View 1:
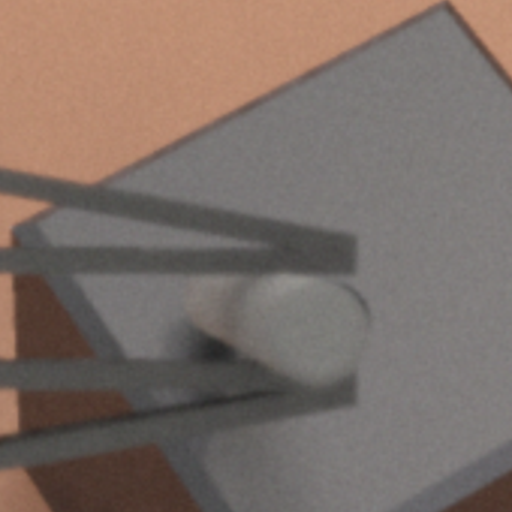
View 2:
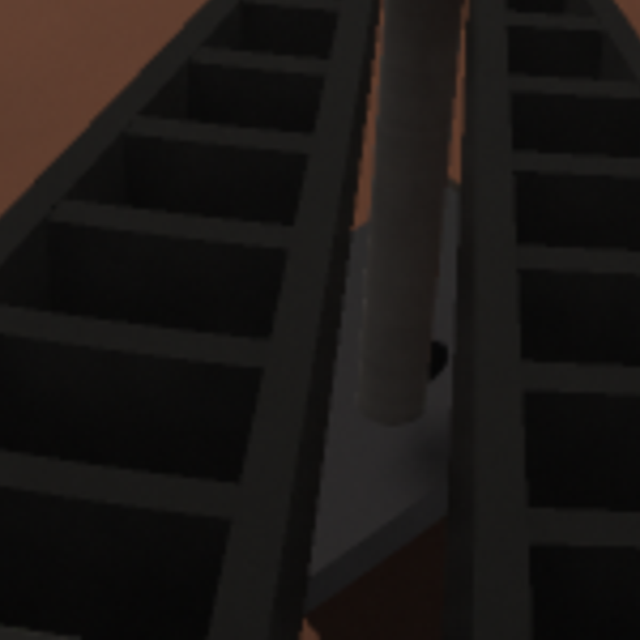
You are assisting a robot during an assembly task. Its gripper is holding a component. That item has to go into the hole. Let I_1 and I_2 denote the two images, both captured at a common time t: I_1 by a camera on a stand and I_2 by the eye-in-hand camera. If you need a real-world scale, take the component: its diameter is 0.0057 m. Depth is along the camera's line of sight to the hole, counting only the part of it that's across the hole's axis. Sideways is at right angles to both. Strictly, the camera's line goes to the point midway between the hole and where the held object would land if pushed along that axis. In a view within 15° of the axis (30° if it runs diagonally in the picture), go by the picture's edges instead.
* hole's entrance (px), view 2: [413, 365]
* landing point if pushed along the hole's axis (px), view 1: [217, 316]
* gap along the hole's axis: 3.2 mm
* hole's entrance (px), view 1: [327, 318]
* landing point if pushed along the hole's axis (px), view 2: [407, 432]
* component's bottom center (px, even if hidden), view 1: [219, 297]

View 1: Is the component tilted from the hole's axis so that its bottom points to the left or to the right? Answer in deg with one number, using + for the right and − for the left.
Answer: -6

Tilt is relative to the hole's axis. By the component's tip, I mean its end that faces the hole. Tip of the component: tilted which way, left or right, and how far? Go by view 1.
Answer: 6° to the left
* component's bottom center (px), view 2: [390, 408]

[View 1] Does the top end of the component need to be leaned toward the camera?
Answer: No

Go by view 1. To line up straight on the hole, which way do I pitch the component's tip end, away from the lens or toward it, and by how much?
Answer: Toward the lens, 29°
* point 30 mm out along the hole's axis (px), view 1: [359, 126]
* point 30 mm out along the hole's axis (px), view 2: [254, 108]
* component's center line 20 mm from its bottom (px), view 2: [406, 217]
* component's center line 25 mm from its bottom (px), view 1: [246, 307]
